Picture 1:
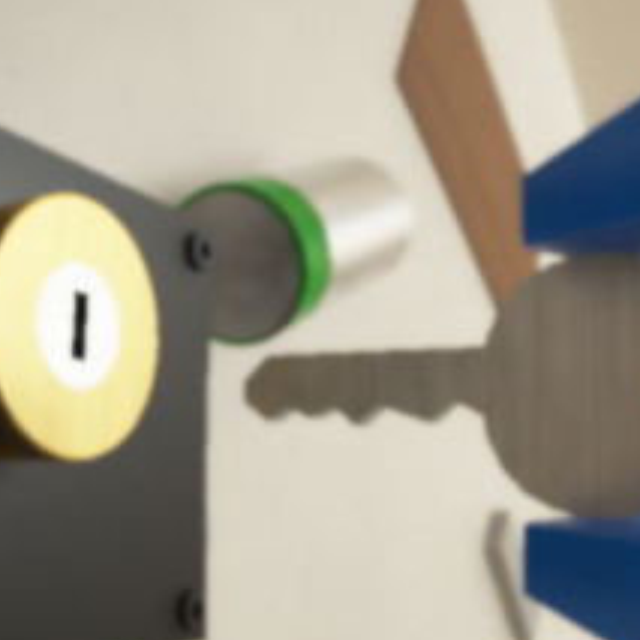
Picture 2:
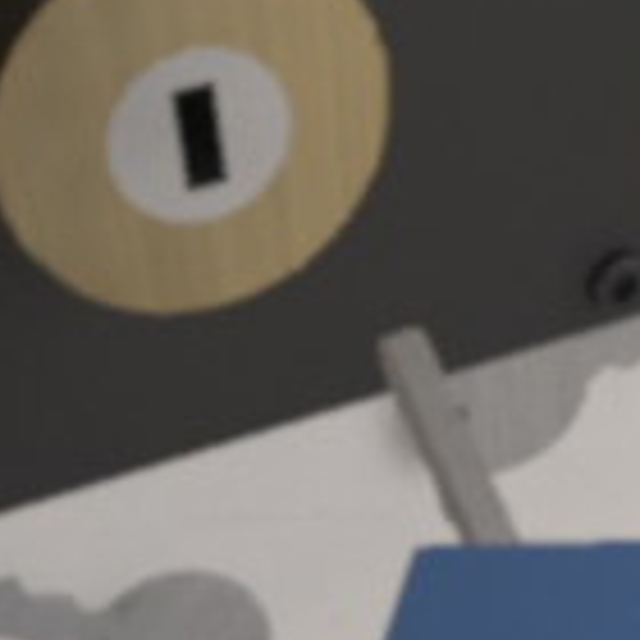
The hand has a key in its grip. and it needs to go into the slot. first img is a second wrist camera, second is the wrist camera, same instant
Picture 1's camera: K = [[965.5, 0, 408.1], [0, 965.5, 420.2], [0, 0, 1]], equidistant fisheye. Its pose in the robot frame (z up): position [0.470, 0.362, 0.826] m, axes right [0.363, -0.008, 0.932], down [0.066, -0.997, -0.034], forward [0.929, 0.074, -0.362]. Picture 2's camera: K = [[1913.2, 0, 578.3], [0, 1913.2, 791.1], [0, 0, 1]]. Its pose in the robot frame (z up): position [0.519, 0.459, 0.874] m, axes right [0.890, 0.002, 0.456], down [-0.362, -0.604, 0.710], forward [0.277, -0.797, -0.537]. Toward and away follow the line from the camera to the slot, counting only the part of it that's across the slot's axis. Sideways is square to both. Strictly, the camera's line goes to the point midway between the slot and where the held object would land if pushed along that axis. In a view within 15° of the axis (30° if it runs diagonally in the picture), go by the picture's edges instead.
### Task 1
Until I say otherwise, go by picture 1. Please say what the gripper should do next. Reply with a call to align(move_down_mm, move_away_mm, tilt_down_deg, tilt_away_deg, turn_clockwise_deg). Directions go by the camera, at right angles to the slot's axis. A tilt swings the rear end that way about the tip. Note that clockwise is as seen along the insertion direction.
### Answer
align(-8.5, -5.1, -1, 7, 5)
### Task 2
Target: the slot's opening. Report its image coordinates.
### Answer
x=79, y=325
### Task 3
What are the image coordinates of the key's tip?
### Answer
x=251, y=391
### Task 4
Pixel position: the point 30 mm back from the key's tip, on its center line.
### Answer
x=522, y=387
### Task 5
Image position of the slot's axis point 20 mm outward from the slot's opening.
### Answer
x=234, y=308
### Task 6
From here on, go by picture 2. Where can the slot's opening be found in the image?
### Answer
x=200, y=137
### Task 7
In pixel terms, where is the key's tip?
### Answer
x=397, y=345
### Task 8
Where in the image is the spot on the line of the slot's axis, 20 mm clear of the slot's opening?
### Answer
x=308, y=300
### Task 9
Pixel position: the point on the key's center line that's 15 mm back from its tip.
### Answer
x=465, y=495
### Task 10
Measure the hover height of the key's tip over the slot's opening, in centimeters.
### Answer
1.82 cm
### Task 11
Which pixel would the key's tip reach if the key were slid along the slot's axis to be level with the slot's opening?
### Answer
x=298, y=203
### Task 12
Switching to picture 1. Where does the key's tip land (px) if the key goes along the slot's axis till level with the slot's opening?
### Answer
x=114, y=399
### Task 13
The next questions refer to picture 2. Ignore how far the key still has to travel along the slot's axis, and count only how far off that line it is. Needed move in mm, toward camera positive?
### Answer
9.4 mm
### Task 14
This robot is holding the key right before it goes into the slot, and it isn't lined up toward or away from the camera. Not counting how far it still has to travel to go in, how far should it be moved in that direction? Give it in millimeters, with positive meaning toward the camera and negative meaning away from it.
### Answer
+9.4 mm
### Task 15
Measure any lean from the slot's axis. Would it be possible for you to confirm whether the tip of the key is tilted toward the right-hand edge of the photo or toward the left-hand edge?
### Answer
It is tilted toward the right-hand edge.
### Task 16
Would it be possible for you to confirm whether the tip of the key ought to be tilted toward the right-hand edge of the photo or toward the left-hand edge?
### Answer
It ought to be tilted toward the left-hand edge.
